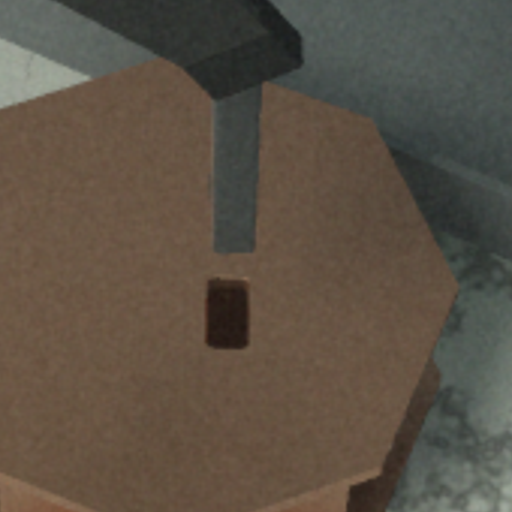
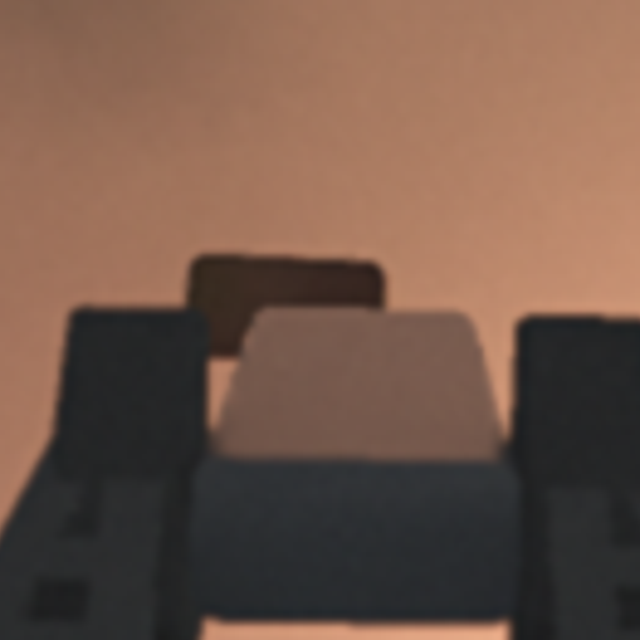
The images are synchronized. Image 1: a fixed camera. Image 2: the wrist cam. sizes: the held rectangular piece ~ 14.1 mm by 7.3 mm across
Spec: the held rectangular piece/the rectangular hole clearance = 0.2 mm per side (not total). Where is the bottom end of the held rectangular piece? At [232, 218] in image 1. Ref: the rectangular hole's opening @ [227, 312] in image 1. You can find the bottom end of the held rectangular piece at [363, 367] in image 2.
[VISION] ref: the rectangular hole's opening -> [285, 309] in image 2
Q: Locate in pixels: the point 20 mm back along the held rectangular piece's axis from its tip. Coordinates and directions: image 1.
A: [234, 145]
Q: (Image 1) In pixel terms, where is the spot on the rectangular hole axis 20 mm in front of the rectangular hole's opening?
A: [230, 255]
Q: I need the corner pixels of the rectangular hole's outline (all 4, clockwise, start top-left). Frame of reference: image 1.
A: [207, 276], [249, 277], [249, 348], [206, 347]
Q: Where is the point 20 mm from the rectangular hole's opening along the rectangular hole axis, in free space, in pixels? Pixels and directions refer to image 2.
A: [297, 336]
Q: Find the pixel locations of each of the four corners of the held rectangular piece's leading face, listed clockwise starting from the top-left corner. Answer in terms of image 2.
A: [251, 306], [477, 311], [475, 427], [249, 423]
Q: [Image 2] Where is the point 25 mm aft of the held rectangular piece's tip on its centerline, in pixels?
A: [361, 416]
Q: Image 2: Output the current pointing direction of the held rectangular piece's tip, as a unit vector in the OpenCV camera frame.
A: [-0.03, -0.02, 1.00]
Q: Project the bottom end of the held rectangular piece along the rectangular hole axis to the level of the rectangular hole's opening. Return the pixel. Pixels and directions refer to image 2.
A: [330, 311]
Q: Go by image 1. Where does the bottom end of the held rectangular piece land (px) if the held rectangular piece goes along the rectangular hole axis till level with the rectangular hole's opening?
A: [227, 328]
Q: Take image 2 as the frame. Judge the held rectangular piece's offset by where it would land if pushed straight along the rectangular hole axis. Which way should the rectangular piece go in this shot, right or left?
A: It should go left.
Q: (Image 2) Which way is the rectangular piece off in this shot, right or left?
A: It's off to the right.
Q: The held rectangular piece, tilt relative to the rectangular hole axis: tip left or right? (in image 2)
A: right
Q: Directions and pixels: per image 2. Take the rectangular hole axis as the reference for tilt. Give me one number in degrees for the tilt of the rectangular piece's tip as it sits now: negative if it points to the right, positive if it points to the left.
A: -4°
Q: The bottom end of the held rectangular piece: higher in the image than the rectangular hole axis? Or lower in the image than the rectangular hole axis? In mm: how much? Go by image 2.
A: 0.2 mm lower
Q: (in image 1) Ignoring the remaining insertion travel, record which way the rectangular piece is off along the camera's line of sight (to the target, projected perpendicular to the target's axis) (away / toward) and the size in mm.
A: Toward, 3.3 mm
